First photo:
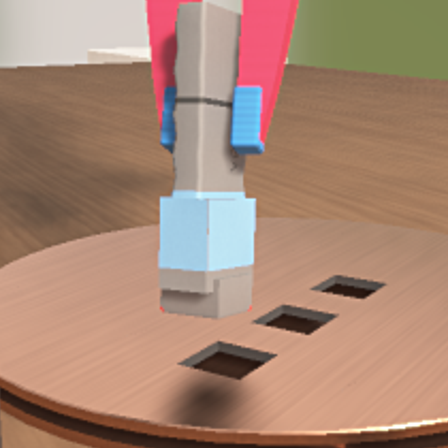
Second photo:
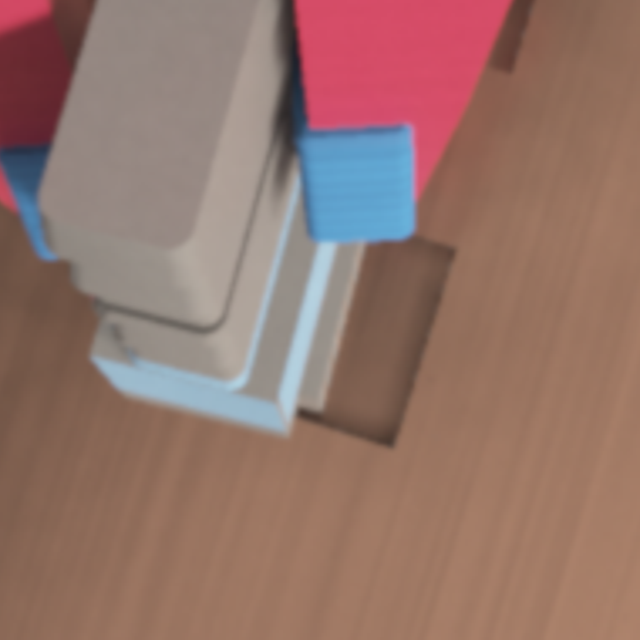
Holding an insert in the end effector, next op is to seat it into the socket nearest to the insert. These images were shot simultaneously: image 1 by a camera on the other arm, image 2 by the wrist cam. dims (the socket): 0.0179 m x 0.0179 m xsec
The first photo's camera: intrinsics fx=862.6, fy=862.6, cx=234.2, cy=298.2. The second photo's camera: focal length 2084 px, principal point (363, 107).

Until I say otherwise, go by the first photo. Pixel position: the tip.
(206, 311)
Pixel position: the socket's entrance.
(228, 359)
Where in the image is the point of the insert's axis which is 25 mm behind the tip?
(209, 208)
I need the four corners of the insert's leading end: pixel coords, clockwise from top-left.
(162, 312), (196, 304), (249, 311), (217, 319)
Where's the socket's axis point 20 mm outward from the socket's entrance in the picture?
(227, 280)
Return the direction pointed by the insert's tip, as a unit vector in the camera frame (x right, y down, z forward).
[-0.03, 0.99, 0.14]
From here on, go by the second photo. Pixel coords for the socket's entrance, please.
(325, 316)
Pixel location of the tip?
(250, 290)
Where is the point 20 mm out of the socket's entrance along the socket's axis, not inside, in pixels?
(324, 323)
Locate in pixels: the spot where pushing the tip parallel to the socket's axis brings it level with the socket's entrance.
(255, 289)
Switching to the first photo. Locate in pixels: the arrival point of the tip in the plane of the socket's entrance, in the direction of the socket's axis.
(207, 353)
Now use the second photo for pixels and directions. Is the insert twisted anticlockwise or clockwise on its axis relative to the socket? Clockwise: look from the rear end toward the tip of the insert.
anticlockwise
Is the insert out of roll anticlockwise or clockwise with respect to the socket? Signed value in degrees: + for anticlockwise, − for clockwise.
3
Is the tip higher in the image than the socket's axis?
yes
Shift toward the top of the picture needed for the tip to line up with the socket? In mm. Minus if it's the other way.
-2.3
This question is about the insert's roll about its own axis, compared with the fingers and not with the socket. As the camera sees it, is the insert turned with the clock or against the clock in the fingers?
with
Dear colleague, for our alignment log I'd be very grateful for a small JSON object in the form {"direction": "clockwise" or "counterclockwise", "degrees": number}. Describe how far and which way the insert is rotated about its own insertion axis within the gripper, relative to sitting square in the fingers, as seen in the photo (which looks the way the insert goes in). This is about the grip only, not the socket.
{"direction": "clockwise", "degrees": 18}
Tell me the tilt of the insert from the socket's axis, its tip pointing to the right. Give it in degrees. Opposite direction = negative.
1
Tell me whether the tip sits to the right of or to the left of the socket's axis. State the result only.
left
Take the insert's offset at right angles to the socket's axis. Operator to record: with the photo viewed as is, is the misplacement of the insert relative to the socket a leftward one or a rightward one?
Leftward
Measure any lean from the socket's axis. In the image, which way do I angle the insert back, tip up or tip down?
Tip up
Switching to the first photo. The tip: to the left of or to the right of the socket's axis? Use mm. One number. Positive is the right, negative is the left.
-5.1
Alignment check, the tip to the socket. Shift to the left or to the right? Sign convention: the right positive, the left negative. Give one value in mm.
5.1
